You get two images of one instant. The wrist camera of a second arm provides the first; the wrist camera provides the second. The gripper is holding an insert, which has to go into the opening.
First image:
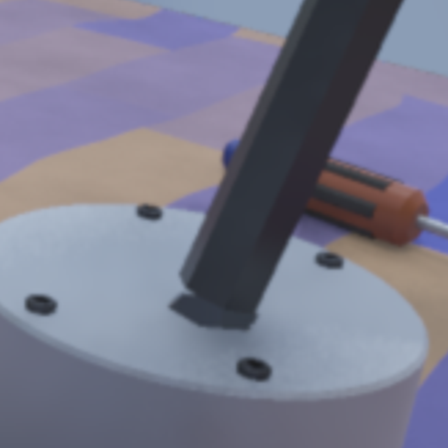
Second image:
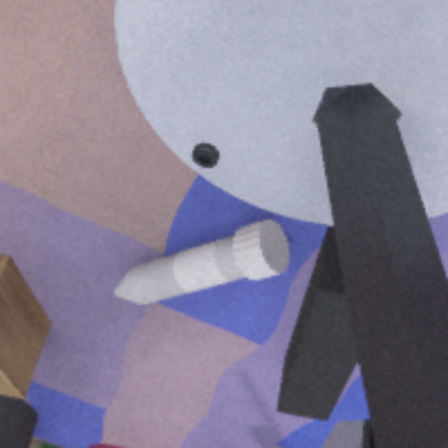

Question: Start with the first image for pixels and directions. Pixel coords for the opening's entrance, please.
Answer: (213, 310)
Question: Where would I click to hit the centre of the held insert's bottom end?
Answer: (216, 294)
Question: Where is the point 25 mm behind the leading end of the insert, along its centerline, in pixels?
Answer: (269, 179)
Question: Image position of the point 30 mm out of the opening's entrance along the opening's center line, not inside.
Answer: (242, 167)
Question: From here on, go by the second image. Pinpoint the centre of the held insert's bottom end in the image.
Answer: (354, 123)
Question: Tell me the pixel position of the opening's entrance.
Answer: (356, 117)
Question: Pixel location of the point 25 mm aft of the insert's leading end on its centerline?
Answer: (374, 205)
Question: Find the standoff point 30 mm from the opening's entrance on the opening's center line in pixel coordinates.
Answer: (339, 227)
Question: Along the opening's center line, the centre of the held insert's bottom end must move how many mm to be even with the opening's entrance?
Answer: 3.1 mm
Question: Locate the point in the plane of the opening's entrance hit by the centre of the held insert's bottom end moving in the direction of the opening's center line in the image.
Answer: (356, 113)
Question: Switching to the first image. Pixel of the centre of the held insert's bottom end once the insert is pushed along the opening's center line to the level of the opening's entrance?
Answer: (213, 308)
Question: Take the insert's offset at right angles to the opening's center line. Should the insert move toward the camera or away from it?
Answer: toward
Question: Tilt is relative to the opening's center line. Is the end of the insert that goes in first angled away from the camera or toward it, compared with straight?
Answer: toward
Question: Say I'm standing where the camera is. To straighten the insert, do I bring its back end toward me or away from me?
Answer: Toward
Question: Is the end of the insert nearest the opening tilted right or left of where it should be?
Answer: left
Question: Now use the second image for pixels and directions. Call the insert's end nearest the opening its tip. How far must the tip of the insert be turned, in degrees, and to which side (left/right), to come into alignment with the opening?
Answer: 13 degrees, right
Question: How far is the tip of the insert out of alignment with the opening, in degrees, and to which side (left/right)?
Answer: 13 degrees, left
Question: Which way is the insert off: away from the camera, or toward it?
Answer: toward
